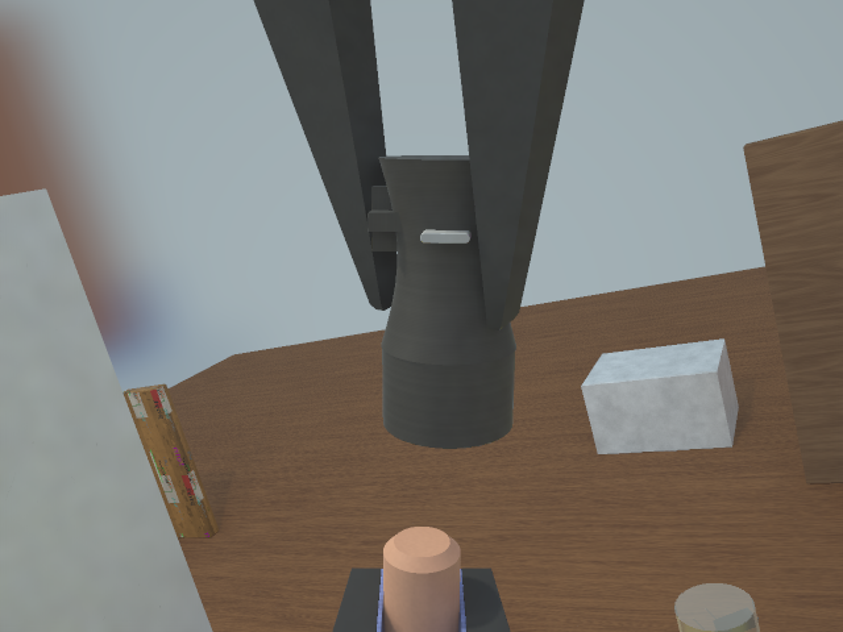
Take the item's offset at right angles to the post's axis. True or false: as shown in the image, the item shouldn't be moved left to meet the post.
False

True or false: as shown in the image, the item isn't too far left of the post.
True

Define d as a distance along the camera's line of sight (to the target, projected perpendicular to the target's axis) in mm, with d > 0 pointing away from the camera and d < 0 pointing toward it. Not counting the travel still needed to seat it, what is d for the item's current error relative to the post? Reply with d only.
3.9

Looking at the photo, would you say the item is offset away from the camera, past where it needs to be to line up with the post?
Yes
